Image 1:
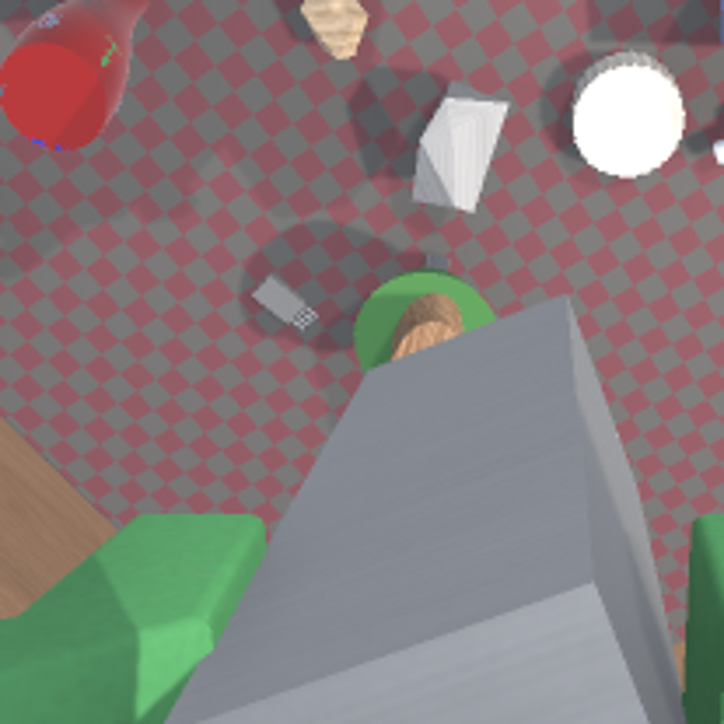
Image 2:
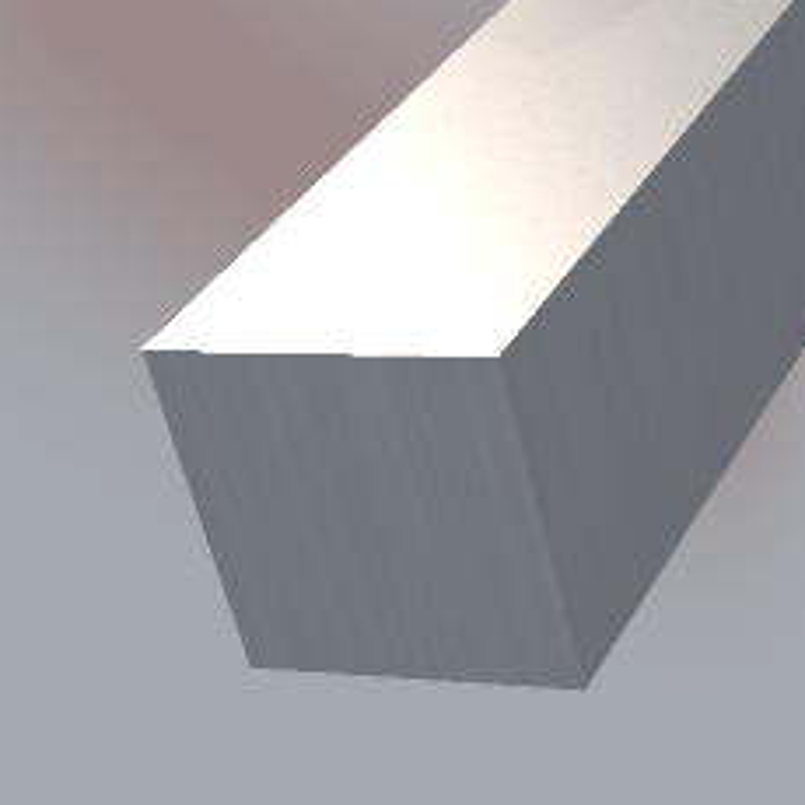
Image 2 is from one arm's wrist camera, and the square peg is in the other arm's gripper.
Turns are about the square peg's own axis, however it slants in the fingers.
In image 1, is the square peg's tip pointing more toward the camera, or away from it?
Away
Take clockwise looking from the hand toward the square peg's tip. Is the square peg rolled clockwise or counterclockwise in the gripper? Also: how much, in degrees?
21.1° counterclockwise
